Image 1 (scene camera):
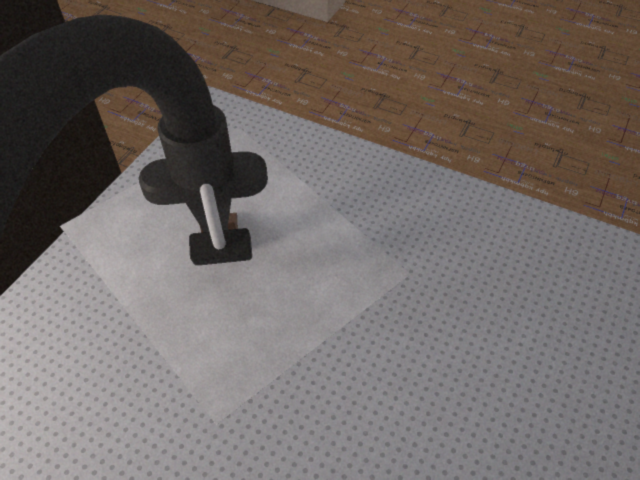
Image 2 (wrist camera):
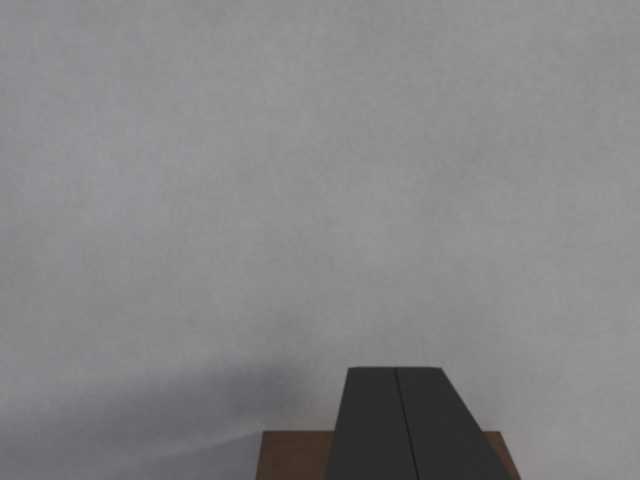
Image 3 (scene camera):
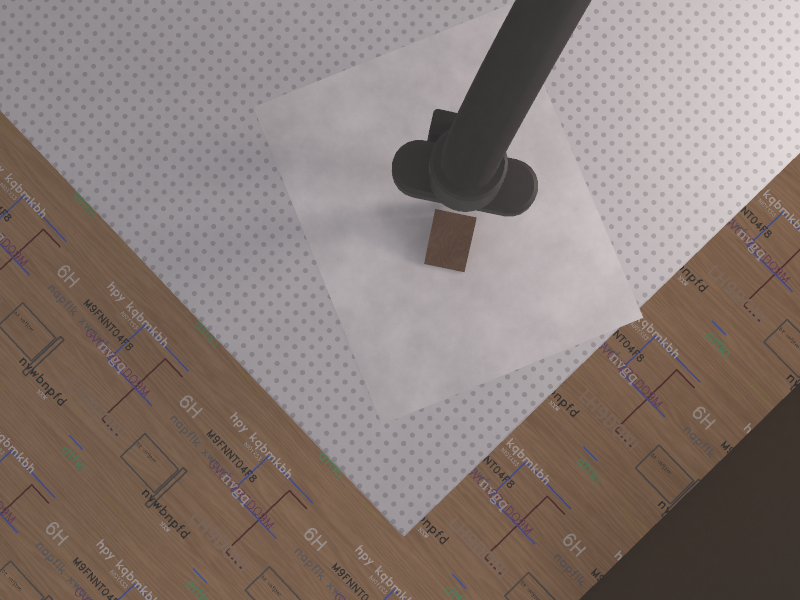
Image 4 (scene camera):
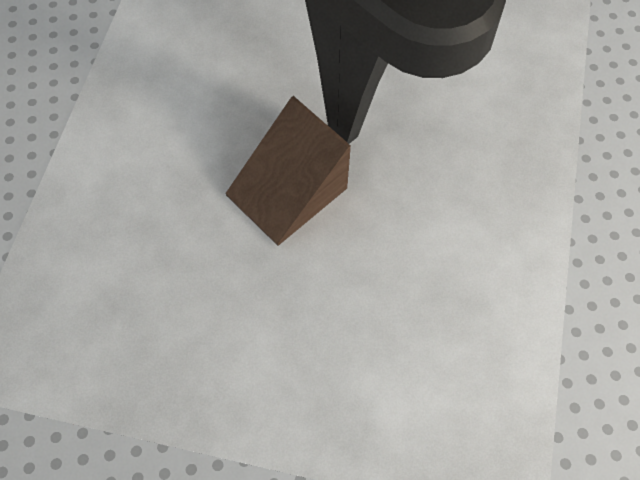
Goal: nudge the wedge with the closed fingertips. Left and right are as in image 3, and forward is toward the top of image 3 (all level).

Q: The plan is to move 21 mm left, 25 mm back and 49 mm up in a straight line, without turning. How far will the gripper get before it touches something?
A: About 28 mm
